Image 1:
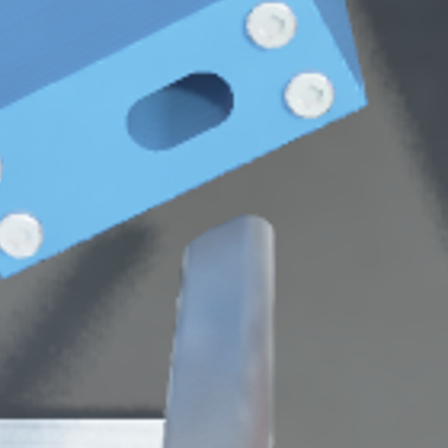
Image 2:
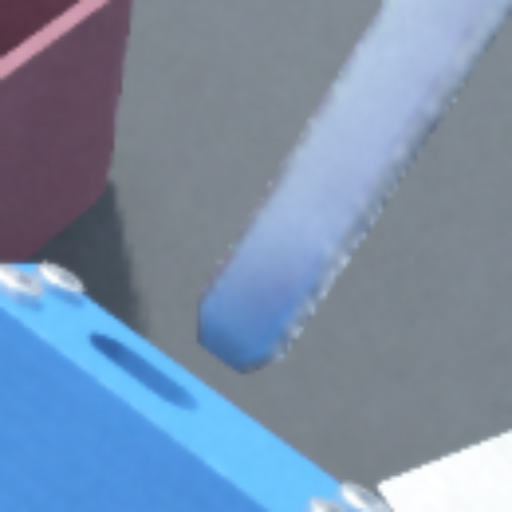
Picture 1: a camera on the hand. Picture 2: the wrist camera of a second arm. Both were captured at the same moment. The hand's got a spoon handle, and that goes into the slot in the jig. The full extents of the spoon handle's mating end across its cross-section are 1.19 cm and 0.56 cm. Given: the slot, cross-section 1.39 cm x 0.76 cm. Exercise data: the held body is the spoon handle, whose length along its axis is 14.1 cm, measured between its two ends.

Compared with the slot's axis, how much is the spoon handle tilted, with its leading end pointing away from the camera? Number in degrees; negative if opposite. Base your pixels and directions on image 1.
+1.9
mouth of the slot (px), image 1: (180, 111)
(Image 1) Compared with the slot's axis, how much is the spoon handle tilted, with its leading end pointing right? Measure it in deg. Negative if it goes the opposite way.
+2.5
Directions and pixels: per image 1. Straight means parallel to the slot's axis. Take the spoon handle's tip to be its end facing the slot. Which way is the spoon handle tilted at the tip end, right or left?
Right
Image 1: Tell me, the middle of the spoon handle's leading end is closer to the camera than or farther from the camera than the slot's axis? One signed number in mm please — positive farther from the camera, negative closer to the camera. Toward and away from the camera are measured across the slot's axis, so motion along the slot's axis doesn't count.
+15.6
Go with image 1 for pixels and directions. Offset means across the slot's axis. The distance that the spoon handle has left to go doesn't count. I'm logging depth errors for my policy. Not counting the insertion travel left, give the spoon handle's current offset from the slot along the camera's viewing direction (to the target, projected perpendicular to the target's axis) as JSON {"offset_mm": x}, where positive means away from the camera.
{"offset_mm": 15.6}
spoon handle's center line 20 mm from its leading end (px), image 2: (316, 208)
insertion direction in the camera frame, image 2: [-0.47, 0.85, 0.25]
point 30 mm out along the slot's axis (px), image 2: (294, 124)
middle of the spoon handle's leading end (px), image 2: (222, 355)
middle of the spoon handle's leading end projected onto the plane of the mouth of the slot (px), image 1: (229, 226)
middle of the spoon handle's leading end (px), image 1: (229, 233)
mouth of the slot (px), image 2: (143, 371)
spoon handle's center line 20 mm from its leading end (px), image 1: (225, 308)
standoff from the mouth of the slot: 1.9 mm
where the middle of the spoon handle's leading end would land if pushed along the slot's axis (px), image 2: (213, 369)
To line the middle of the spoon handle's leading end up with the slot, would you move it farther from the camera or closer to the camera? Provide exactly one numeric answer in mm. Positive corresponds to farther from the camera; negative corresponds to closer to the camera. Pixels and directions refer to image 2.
-15.5
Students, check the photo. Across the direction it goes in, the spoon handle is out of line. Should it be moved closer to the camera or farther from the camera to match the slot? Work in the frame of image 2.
Closer
